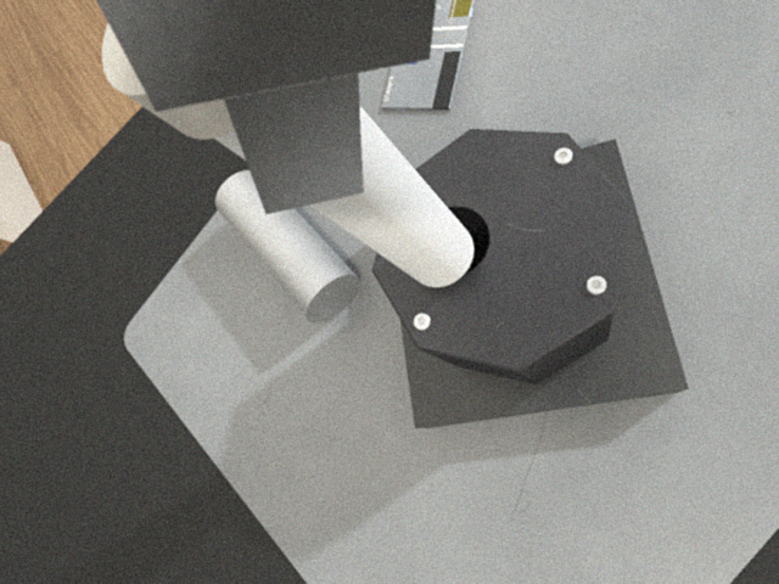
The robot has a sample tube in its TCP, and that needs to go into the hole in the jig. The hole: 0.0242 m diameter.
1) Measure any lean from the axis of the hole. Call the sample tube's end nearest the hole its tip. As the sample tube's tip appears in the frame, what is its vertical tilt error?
Tip tilted down
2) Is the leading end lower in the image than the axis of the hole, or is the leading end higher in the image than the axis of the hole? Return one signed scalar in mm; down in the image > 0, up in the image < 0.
5.5
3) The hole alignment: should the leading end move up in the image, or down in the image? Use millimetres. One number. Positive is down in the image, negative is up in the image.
-5.5
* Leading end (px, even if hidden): (440, 254)
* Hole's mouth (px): (452, 241)
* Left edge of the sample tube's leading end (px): (411, 258)
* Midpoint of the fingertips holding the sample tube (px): (297, 136)
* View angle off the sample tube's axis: 28 deg
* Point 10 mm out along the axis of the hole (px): (445, 230)
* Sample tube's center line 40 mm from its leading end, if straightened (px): (398, 206)
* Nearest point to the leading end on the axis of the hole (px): (449, 237)
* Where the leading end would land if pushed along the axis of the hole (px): (443, 258)
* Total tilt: 5 deg
